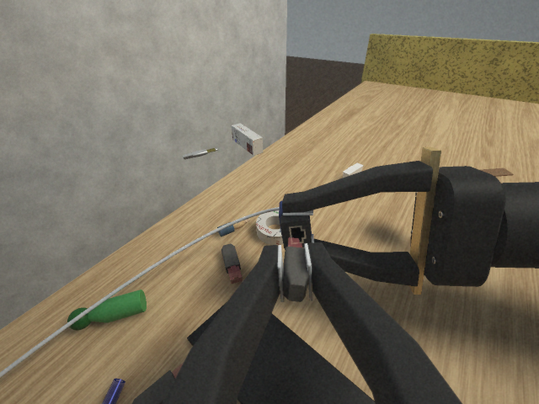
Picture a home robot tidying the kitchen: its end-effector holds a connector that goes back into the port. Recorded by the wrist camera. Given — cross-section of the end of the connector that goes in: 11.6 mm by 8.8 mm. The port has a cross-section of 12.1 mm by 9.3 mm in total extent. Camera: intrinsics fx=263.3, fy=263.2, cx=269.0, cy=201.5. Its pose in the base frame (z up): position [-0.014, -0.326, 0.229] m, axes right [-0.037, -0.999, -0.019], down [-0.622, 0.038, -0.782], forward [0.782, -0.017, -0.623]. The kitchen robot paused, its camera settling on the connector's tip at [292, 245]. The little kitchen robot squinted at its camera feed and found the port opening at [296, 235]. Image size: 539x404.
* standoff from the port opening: 23.2 mm
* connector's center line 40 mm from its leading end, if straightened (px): [295, 283]
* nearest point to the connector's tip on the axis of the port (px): [298, 250]
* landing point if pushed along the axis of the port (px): [291, 230]
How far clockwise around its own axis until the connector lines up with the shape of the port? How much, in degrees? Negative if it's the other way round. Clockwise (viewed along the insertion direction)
-14
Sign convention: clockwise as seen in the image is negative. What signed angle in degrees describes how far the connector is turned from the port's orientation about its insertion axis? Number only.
-14
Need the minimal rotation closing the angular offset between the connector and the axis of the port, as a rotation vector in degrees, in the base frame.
[0, 0, 0]
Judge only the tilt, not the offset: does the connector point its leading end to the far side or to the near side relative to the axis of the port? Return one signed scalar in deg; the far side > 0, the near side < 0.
0
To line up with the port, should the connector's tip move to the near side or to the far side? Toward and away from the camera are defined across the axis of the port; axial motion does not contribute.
far side
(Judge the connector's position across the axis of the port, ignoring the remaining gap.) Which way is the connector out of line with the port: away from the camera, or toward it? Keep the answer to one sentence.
It is out of line toward the camera.
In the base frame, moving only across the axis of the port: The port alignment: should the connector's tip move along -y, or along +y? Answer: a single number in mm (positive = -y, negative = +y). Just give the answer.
3.4
